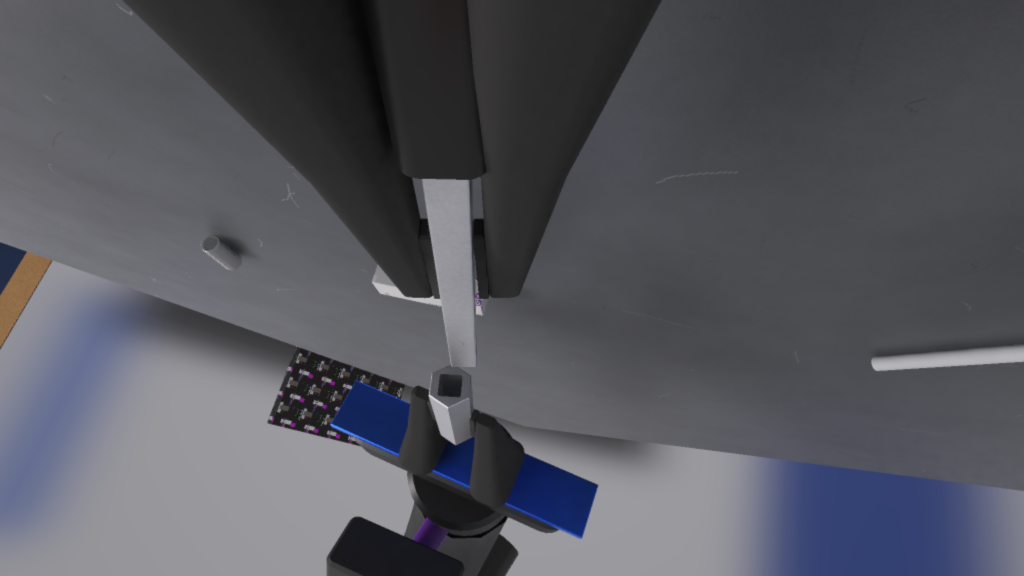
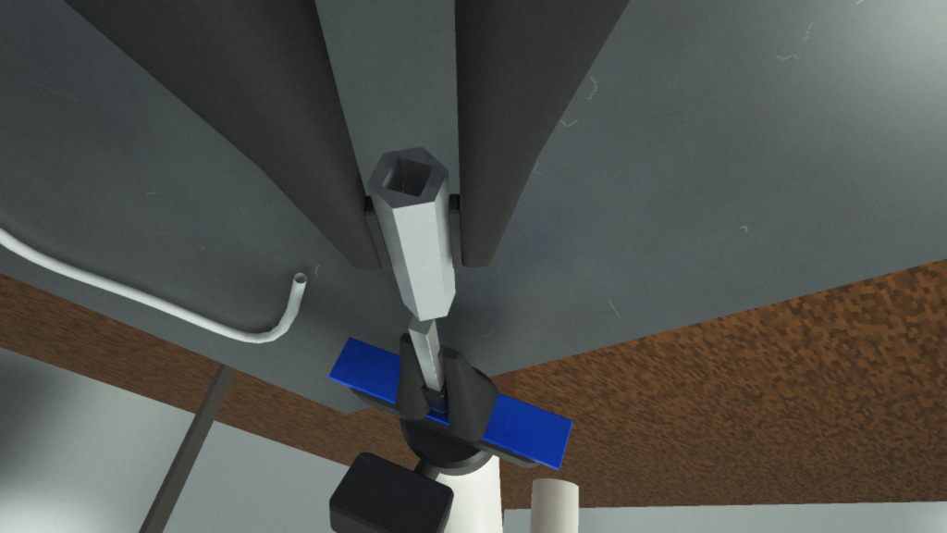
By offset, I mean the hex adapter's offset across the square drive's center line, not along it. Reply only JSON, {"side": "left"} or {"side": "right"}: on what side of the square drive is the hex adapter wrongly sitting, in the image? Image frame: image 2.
{"side": "right"}
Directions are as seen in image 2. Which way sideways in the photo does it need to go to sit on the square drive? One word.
left
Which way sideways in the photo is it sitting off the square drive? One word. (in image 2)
right
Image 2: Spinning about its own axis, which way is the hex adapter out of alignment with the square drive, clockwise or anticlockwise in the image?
It's out anticlockwise.
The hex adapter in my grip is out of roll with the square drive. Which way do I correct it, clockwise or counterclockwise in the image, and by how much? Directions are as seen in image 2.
Clockwise, by 3.1°.
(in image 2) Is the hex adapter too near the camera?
Yes
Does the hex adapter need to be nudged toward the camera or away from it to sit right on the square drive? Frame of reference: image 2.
Away from it
